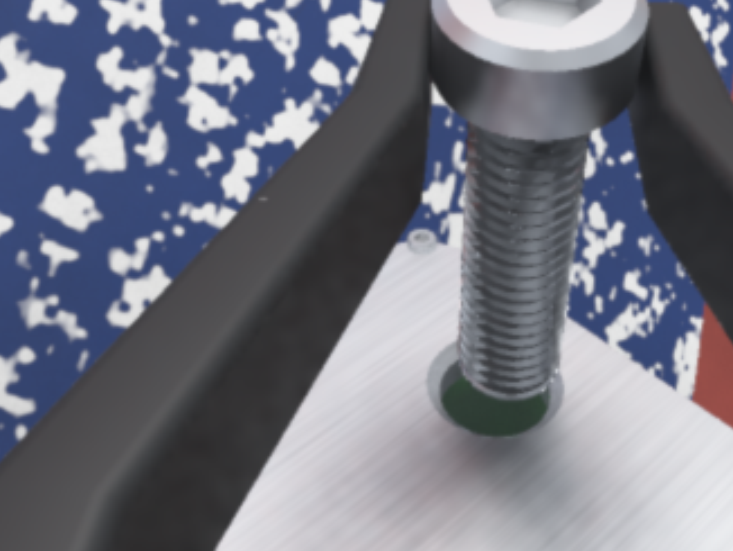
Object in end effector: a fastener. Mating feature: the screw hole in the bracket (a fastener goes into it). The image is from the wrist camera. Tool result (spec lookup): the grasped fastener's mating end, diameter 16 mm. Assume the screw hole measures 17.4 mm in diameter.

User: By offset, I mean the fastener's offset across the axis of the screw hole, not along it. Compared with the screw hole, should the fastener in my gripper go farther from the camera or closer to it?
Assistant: It should go closer to the camera.

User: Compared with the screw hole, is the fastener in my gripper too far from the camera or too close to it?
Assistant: It's too far from the camera.

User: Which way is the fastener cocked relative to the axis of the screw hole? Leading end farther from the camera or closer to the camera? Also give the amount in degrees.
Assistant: farther, 9°

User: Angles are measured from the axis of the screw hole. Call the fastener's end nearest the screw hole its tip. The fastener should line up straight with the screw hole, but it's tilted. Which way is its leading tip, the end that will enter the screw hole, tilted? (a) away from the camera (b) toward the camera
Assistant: a

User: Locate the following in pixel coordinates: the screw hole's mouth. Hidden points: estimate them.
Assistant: [495, 383]

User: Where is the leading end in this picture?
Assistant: [508, 358]

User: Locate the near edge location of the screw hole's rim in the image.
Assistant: [492, 427]

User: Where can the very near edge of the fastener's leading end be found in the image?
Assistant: [506, 399]

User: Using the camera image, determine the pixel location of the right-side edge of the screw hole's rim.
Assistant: [551, 388]

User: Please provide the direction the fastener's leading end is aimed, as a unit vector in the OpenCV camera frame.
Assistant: [0.01, 0.78, 0.63]

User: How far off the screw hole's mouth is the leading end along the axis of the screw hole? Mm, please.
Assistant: 4.6 mm

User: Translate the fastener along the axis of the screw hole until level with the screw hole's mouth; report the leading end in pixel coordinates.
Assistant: [506, 379]
